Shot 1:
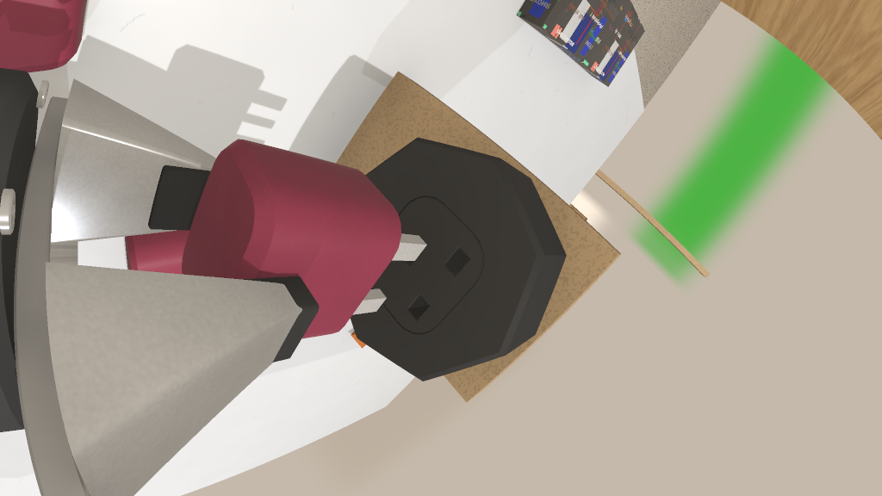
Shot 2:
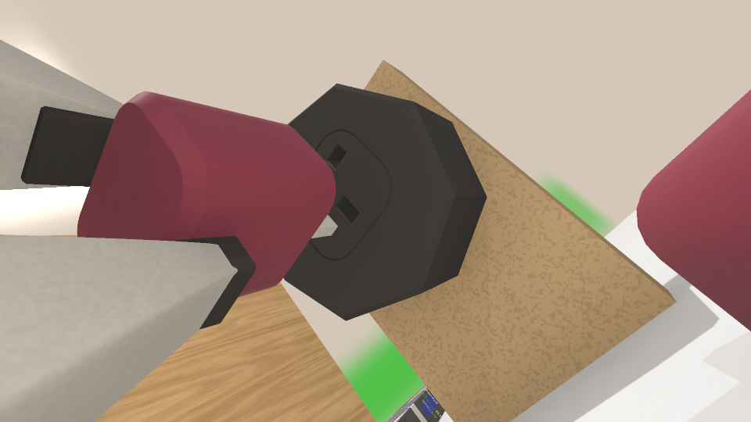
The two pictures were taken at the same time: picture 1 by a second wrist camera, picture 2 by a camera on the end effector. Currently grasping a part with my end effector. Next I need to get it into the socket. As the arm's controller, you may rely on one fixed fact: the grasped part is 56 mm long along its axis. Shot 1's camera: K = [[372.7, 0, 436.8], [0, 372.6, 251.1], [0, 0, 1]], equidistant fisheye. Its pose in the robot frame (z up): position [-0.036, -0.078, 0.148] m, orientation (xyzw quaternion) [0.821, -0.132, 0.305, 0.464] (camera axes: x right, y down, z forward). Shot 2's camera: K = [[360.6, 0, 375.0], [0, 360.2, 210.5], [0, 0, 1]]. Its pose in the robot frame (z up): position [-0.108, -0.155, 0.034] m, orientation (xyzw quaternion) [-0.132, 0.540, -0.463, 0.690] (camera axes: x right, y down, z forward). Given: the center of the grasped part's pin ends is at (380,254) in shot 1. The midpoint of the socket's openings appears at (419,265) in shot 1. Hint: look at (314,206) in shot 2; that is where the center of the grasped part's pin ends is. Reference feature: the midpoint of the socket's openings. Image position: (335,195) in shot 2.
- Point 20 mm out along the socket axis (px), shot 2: (296,194)
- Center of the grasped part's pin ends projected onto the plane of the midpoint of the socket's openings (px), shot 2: (344,206)
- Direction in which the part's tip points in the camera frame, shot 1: [0.54, 0.03, 0.84]
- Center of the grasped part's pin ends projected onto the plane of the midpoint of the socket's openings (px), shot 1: (409,254)
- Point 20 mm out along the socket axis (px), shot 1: (382,266)
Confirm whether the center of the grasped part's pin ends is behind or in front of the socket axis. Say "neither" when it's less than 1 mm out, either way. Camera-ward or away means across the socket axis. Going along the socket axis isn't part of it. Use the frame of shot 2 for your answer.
In front
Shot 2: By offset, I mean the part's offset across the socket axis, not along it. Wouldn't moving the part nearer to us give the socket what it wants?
No
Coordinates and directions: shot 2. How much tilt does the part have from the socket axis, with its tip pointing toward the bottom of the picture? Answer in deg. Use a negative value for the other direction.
-1
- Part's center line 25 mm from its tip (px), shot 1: (318,251)
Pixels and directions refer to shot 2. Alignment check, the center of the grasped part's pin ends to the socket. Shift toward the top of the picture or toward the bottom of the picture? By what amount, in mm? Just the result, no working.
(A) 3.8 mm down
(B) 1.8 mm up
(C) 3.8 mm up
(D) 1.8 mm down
C
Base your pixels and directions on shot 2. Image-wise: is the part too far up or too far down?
Too far down
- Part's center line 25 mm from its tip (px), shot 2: (252,208)
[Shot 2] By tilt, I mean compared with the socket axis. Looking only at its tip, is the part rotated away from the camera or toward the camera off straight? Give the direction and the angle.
Away from the camera, 2°
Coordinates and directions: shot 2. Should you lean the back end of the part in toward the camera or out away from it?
away
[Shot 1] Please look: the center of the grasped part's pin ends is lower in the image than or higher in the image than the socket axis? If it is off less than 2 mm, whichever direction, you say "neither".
Higher
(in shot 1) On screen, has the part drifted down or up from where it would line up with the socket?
Up
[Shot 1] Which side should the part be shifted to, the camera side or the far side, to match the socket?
The camera side, 4.0 mm.
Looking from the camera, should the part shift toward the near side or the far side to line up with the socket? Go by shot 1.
Near side
